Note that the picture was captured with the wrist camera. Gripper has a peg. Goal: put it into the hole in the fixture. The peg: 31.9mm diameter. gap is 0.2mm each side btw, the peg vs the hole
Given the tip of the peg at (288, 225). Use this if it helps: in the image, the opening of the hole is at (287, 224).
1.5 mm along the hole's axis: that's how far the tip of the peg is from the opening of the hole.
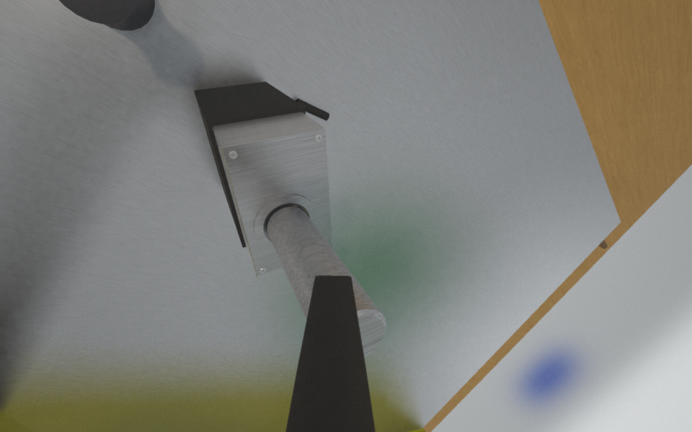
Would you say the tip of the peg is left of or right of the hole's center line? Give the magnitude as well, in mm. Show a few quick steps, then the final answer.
Leading end at (288, 225), hole at (287, 224)
Gap along the axis ≈ 1.5 mm
Pushed straight in, it lands at (287, 224)
Its miss has a component of 0.0 px right
Scale that way ≈ 1.35 px/mm
Offset = 0.0 / 1.35 = 0.0 mm
=> 0.0 mm
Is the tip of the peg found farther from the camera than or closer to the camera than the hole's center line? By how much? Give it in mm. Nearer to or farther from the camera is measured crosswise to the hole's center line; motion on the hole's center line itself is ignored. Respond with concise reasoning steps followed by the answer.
Leading end at (288, 225), hole at (287, 224)
Gap along the axis ≈ 1.5 mm
Pushed straight in, it lands at (287, 224)
Its miss has a component of 0.0 px closer to the camera
Scale that way ≈ 1.08 px/mm
Offset = 0.0 / 1.08 = 0.0 mm
=> 0.0 mm
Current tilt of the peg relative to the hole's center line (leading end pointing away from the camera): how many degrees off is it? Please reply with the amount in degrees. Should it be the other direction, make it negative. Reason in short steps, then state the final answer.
Leading end at (288, 225)
50 mm back along its center line: (309, 261)
If it were straight, that would be at (312, 267)
The difference has a component of 5.8 px closer to the camera
At about 1.15 px/mm, that's 5.8 / 1.15 = 5.0 mm
Its rear end leans asin(5.0 / 50) = 6° that way, so its leading end points farther from the camera
=> 6
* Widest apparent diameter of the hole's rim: 44 px
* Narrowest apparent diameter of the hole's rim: 35 px
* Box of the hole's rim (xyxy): [265, 205, 307, 242]
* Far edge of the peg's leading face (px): (295, 238)
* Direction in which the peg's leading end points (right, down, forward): [-0.40, -0.44, 0.80]
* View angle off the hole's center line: 36°
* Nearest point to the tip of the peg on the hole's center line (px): (288, 225)
